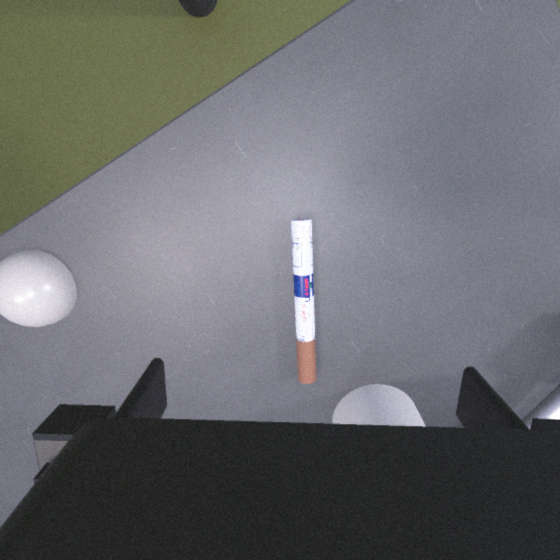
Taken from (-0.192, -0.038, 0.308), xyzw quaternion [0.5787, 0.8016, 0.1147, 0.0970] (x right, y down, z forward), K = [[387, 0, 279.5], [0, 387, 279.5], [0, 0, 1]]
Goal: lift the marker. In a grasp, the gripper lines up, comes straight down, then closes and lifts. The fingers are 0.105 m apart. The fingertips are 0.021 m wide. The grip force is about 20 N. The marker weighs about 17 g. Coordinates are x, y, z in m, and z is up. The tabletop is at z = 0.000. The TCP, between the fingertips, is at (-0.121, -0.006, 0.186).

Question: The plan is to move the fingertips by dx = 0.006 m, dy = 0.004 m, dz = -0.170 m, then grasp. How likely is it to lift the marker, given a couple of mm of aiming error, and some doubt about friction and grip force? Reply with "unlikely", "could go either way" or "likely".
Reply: unlikely

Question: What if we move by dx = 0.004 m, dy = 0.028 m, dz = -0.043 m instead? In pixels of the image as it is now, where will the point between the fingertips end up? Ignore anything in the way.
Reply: (358, 360)

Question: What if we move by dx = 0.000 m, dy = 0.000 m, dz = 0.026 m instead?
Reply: (316, 436)
